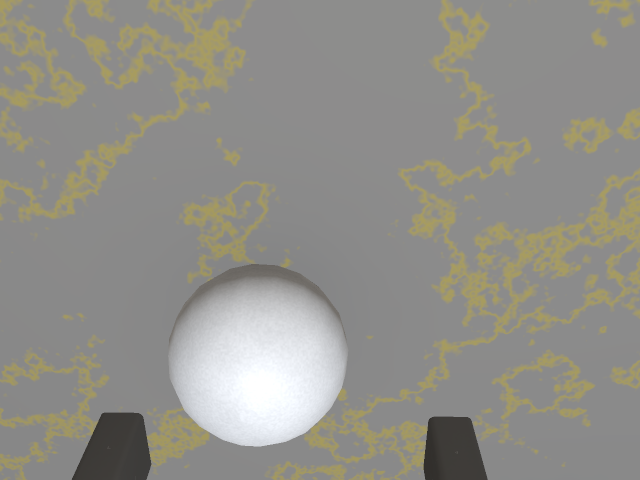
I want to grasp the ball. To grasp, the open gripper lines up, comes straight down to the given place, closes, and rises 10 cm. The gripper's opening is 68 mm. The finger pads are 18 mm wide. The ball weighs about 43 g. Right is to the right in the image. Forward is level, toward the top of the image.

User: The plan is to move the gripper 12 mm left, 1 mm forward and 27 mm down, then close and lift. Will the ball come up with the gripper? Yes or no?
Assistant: Yes

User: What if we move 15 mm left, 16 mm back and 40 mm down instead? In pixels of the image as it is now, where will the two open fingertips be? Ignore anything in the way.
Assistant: (140, 381) and (356, 384)

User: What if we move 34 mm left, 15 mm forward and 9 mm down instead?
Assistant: (14, 366) and (287, 369)

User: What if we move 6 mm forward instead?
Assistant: (145, 419) and (427, 423)
